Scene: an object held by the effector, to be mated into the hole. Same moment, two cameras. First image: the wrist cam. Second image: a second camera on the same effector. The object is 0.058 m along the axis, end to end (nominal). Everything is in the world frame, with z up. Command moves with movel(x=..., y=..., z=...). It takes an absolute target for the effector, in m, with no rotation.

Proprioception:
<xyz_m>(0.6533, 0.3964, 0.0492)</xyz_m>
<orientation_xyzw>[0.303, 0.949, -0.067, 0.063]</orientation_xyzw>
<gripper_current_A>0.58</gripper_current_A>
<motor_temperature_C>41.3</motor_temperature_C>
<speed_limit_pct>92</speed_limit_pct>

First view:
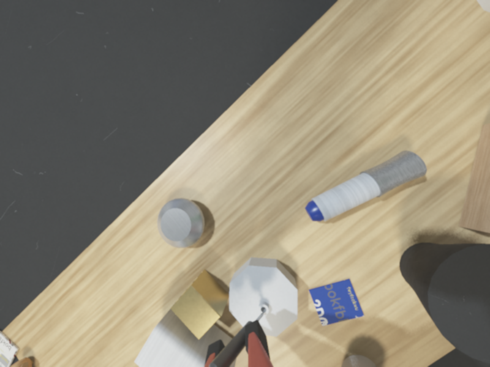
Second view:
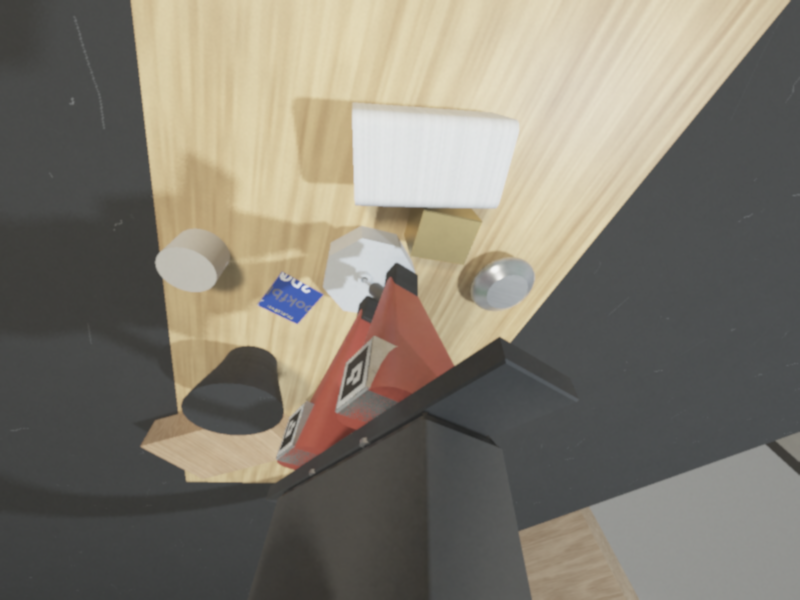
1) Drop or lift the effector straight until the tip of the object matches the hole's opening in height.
movel(x=0.6533, y=0.3964, z=0.0490)
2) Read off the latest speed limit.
92%
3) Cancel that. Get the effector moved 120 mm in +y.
movel(x=0.6533, y=0.5164, z=0.0492)
